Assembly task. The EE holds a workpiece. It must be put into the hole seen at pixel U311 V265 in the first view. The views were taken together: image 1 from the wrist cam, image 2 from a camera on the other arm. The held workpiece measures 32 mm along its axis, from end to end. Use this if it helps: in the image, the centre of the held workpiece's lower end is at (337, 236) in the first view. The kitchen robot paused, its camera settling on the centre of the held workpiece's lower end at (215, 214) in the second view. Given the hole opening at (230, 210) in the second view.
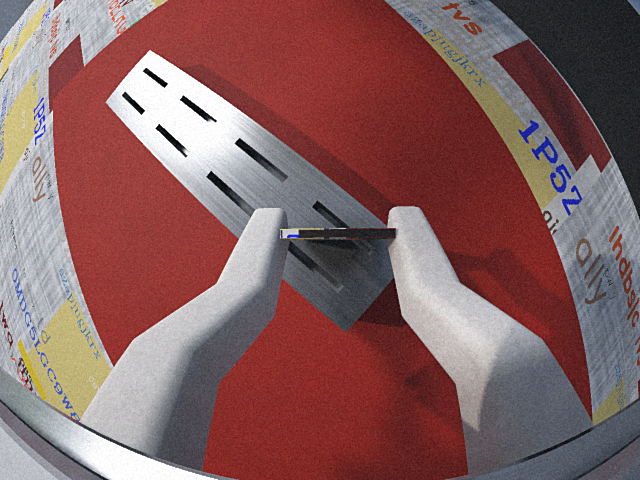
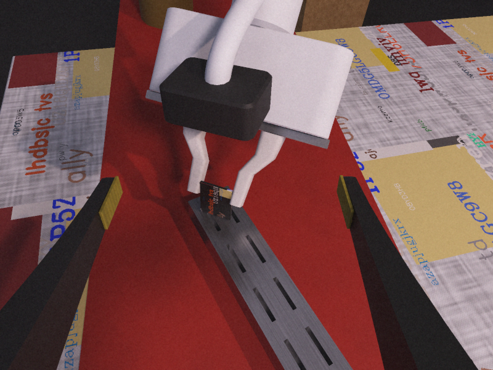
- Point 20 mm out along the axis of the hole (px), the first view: (304, 267)
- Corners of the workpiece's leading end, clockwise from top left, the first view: (300, 233), (375, 233), (375, 239), (300, 240)
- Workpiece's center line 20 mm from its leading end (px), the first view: (337, 234)
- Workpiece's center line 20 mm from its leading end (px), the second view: (216, 197)
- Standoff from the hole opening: 1.8 mm
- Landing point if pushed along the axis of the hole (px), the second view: (215, 216)
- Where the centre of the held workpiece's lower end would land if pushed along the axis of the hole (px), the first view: (337, 236)

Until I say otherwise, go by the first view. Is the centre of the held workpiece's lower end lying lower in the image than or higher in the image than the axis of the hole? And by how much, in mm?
9.1 mm higher

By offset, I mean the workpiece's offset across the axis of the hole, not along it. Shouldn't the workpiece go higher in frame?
No

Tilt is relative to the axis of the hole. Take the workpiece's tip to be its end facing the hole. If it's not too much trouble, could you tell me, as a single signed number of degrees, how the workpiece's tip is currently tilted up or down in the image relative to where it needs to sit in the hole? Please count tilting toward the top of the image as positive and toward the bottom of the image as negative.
+3°

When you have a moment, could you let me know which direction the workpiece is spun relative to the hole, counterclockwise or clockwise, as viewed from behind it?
Counterclockwise

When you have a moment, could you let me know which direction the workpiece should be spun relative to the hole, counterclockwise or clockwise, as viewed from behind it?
Clockwise
